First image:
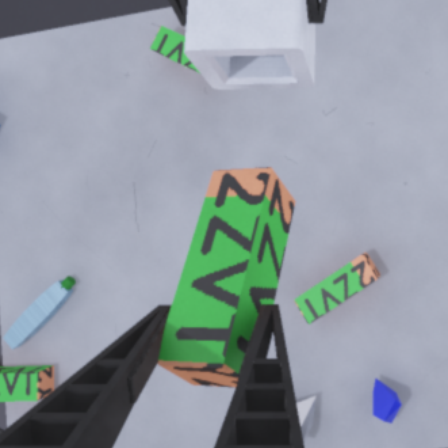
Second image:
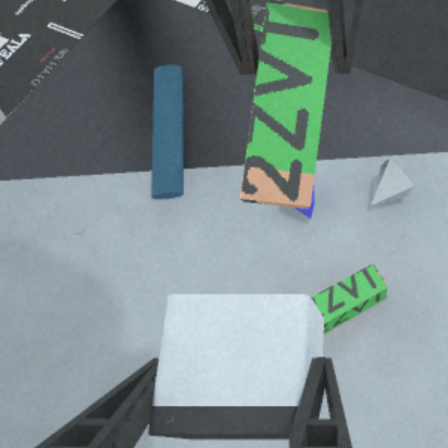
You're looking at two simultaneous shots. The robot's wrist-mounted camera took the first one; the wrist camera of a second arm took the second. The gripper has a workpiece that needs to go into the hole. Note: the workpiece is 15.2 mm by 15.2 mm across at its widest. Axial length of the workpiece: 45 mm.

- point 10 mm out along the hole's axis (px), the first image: (252, 110)
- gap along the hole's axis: 2.6 cm

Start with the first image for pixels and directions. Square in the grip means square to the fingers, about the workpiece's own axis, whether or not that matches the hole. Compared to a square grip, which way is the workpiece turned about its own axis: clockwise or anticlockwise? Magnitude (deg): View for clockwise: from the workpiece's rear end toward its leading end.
16° anticlockwise
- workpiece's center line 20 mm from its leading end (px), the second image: (285, 117)
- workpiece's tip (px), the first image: (256, 184)
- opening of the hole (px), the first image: (254, 70)
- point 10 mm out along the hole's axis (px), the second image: (257, 259)

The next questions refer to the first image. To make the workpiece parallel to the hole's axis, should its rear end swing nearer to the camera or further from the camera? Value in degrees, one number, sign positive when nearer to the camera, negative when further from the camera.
-19

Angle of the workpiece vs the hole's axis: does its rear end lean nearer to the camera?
yes
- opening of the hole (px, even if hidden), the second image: (252, 308)
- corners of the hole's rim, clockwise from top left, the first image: (211, 58), (282, 57), (292, 81), (228, 82)
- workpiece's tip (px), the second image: (273, 203)
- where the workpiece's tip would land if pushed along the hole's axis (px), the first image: (260, 83)
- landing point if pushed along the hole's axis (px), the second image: (263, 317)

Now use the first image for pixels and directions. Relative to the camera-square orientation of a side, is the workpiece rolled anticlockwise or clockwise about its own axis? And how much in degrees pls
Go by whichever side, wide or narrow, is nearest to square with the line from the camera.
31° anticlockwise

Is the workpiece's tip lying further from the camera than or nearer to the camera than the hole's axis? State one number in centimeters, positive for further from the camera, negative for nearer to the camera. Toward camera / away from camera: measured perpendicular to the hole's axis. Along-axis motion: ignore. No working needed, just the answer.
0.9
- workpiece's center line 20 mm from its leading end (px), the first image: (236, 261)

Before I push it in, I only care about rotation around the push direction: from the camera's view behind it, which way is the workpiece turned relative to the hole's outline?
Counterclockwise
